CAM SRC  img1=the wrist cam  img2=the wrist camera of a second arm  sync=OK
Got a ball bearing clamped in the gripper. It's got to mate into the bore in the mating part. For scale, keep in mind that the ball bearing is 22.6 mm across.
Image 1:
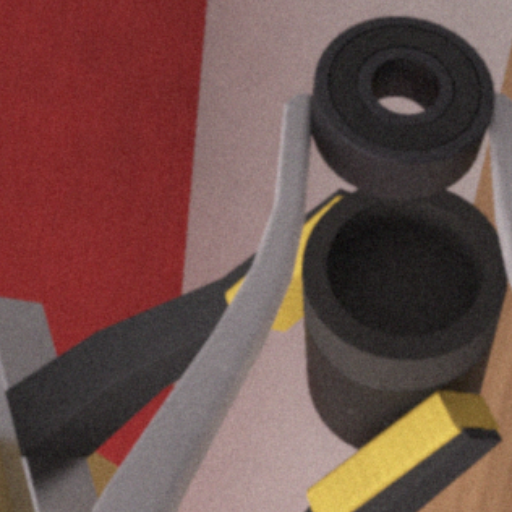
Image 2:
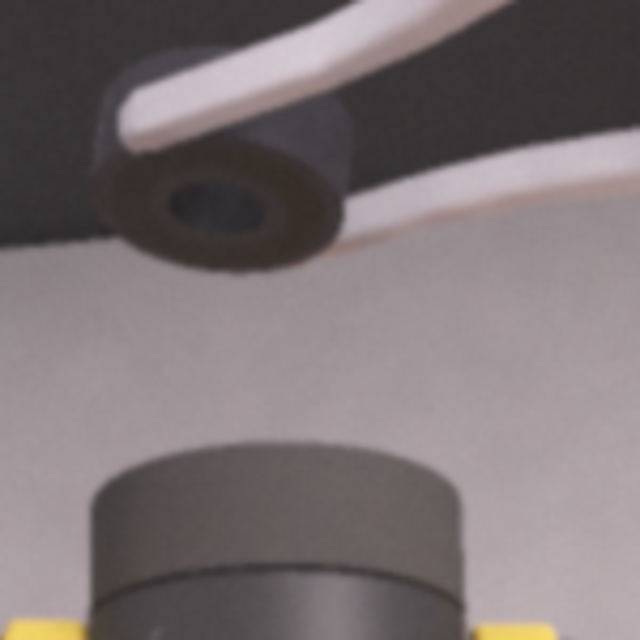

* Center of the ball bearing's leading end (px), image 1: (397, 123)
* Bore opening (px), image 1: (405, 264)
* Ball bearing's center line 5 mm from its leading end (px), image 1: (401, 101)
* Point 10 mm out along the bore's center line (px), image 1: (409, 228)
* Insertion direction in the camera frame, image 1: [-0.05, 0.63, 0.78]
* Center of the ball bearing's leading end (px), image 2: (216, 209)
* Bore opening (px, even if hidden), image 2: (275, 512)
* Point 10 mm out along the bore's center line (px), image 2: (274, 401)
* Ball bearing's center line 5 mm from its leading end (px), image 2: (222, 159)
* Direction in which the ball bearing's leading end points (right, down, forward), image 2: [-0.11, 0.95, -0.29]
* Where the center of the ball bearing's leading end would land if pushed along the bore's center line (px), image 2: (217, 510)
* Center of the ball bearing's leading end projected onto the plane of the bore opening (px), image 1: (388, 240)
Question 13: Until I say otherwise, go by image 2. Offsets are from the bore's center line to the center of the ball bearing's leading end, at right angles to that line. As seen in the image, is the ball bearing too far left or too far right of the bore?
Too far left
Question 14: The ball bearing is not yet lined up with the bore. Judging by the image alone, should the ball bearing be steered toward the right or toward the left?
Toward the right
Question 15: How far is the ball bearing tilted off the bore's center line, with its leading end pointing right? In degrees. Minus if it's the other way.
-6.2
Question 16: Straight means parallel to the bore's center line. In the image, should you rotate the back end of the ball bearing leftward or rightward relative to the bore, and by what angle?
Leftward, 6.2°
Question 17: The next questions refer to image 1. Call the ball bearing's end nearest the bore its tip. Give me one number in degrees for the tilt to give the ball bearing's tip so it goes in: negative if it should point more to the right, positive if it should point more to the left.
-4.4°
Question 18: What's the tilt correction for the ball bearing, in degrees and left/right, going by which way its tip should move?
4.4° right
